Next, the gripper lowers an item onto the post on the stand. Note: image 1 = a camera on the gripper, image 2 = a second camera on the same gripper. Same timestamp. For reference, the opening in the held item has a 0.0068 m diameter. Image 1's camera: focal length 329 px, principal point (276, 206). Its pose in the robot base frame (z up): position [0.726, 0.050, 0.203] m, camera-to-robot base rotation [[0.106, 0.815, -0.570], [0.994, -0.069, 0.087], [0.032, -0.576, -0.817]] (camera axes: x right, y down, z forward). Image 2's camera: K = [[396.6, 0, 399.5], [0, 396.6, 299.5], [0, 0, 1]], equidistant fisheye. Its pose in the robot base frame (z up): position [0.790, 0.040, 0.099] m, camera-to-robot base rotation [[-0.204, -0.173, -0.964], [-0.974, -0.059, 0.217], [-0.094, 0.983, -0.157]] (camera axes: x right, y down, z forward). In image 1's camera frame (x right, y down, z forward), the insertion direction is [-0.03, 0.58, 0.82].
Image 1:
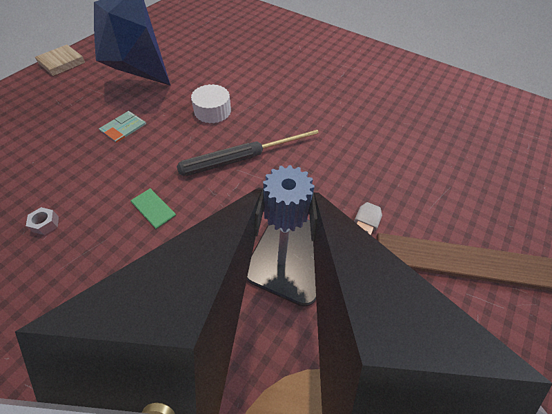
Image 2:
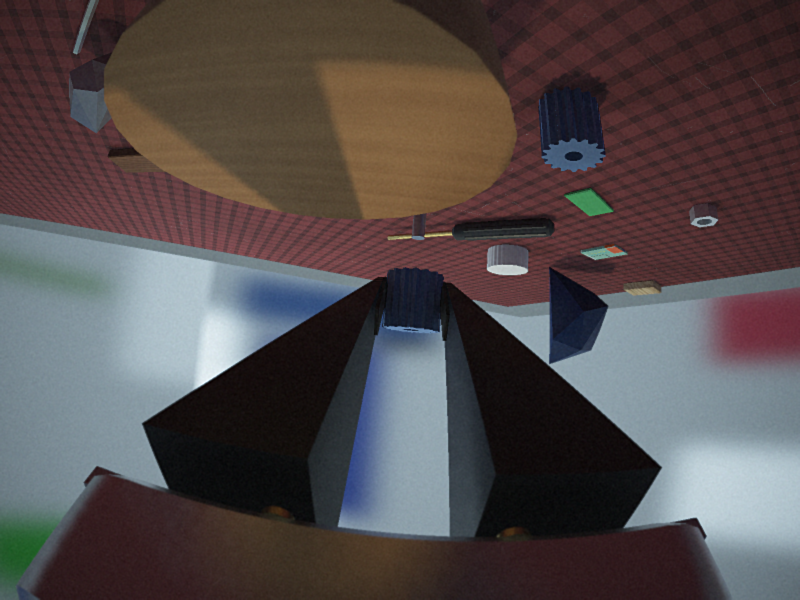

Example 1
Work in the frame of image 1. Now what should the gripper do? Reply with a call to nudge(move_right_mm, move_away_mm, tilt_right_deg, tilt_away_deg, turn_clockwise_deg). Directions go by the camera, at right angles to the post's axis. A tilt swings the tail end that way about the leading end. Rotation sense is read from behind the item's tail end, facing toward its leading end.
nudge(0.4, 0.4, 0, 0, 0)

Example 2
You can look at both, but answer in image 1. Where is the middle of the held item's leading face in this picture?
(285, 212)

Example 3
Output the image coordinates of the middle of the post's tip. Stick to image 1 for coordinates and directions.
(285, 228)

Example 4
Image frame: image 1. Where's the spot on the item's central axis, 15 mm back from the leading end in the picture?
(287, 195)

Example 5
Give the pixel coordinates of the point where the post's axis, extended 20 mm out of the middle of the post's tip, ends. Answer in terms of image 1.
(287, 207)

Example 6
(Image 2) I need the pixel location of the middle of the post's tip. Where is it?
(418, 237)

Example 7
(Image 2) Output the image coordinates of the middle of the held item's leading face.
(415, 274)

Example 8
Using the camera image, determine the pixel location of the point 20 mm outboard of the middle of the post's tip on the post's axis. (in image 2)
(413, 283)

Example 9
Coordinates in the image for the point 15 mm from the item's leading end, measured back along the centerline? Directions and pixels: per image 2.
(412, 309)

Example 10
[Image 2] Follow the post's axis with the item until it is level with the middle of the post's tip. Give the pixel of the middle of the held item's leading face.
(418, 237)

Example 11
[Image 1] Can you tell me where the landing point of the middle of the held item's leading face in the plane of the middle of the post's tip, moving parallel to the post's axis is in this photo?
(284, 228)
